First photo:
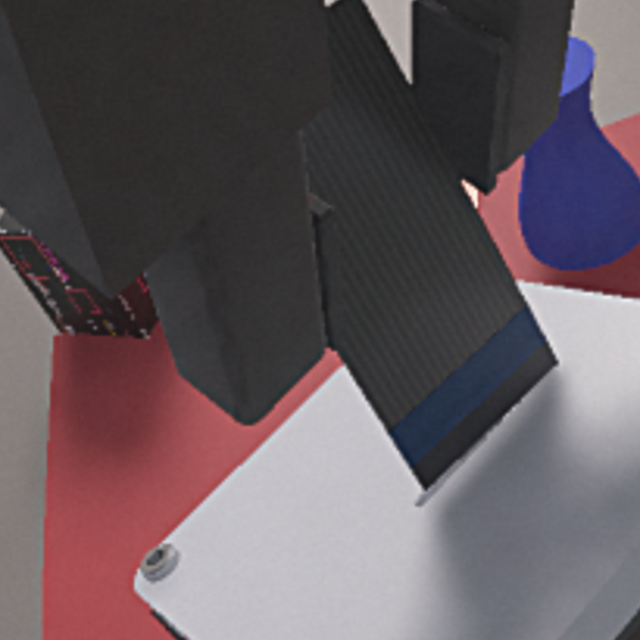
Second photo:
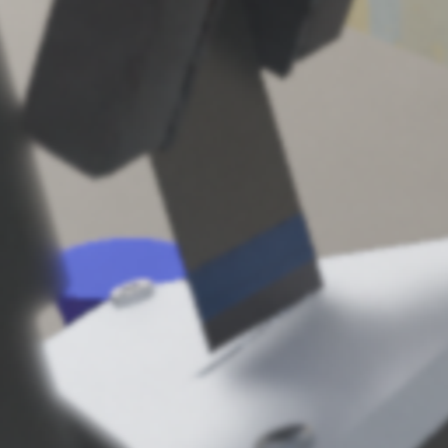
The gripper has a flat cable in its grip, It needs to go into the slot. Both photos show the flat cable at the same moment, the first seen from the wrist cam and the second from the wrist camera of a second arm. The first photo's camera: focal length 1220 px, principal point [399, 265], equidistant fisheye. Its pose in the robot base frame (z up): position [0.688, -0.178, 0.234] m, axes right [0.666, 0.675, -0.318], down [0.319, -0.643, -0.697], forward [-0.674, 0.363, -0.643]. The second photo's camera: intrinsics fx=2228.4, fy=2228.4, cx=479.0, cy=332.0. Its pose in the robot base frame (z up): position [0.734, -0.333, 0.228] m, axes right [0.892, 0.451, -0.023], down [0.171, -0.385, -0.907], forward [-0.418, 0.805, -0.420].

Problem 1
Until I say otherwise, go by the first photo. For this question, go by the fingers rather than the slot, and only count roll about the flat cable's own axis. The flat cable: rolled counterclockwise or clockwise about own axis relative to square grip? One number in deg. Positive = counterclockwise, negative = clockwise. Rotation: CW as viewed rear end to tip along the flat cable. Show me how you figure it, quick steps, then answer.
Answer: Across its tip, its midline runs from [426, 488] to [555, 364]
Square in the fingers, that would run from [429, 489] to [552, 363]
So it's rolled about 3° clockwise
Answer: -3
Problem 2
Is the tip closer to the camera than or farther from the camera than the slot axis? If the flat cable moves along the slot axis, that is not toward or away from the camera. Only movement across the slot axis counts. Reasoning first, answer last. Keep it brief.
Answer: The first photo: tip at [493, 424], slot at [484, 433]
The second photo: tip at [269, 319], slot at [257, 332]
Let g be the gap along the axis, d the offset away from the first photo's camera, and s the offset to the right in the first photo
s ≈ 1.5 mm
In the first photo it looks 0.3 mm out along the axis: 0.84 g + 0.55 d = 0.3
In the second photo it looks 1.9 mm across the axis (right is positive): -0.48 d + 0.88 s = 1.9
Solving: g = 1.1 mm, d = -1.2 mm
Answer: Closer
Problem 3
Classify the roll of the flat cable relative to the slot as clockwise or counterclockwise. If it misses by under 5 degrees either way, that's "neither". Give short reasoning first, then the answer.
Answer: Across its tip, its midline runs from [426, 488] to [555, 364]
Matched to the slot, that would run from [426, 488] to [556, 364]
So it's rolled about 0°
Answer: neither
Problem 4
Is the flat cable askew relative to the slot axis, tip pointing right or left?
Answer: Left
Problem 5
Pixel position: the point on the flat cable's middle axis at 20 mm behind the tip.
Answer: [422, 302]
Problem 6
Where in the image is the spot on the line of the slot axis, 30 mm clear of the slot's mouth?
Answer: [364, 257]
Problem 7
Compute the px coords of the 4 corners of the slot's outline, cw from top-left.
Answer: [545, 363], [552, 365], [420, 506], [413, 503]
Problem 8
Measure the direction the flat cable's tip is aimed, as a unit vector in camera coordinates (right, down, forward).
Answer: [0.46, 0.80, 0.39]
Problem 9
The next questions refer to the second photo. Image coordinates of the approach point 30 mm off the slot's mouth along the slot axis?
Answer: [176, 98]
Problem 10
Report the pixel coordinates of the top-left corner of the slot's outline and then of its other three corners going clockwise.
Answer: [192, 377], [307, 293], [317, 291], [203, 376]
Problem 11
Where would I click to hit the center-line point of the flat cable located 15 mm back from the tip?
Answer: [234, 201]
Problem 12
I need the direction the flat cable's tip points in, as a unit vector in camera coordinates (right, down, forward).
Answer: [0.26, 0.94, 0.22]
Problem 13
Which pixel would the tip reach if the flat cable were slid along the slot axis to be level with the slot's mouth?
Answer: [272, 328]
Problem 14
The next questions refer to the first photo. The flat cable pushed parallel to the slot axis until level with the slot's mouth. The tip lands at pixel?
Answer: [497, 431]
